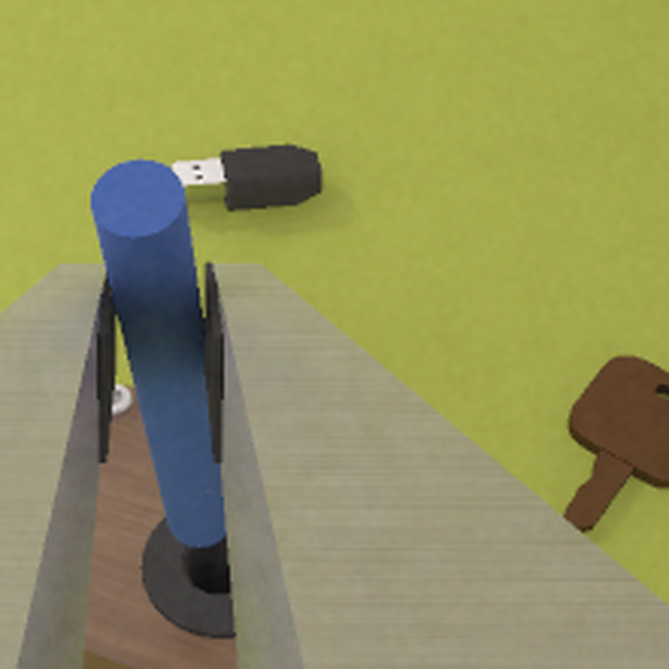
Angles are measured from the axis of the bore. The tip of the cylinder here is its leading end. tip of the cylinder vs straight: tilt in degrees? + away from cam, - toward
+10°
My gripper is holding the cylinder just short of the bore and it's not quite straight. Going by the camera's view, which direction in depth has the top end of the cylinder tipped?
Toward the camera
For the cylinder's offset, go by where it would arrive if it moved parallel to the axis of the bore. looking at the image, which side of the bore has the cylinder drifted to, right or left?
left
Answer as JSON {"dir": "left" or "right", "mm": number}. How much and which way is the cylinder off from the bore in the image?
{"dir": "left", "mm": 3}
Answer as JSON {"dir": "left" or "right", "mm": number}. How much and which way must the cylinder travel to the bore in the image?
{"dir": "right", "mm": 3}
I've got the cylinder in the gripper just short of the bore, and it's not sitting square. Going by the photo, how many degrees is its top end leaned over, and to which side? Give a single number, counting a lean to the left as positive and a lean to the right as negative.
5°
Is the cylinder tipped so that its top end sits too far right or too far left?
left
